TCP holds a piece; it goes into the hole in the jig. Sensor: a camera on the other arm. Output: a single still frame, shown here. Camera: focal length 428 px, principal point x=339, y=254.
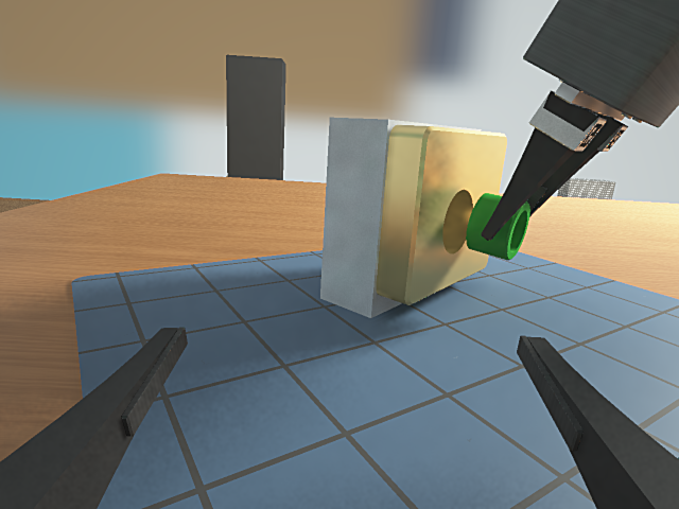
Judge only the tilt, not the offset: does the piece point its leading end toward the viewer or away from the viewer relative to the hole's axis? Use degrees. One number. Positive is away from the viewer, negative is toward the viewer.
-3
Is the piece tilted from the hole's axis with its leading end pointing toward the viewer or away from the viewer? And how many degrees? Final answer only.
3° toward
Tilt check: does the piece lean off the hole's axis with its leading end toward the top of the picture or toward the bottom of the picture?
Up
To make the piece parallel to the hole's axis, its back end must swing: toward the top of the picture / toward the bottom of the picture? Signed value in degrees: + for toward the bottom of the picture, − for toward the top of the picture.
-4
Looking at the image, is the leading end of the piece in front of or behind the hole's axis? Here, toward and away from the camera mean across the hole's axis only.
Behind
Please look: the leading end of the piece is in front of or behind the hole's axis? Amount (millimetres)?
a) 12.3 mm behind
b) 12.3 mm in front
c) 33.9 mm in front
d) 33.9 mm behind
a
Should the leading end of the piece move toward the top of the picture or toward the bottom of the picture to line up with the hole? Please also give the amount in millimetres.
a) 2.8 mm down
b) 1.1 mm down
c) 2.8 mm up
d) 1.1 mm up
a
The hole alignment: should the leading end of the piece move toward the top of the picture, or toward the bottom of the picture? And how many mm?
2.8 mm down
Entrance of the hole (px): x=458, y=222
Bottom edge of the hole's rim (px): x=451, y=254
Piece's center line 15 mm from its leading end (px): x=502, y=227
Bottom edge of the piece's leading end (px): x=470, y=249
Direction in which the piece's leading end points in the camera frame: [-0.77, -0.29, 0.56]
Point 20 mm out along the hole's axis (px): x=489, y=228
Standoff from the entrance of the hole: 8.0 mm
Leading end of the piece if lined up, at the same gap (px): x=470, y=224
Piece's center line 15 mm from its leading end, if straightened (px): x=502, y=225
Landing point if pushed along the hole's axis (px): x=467, y=219
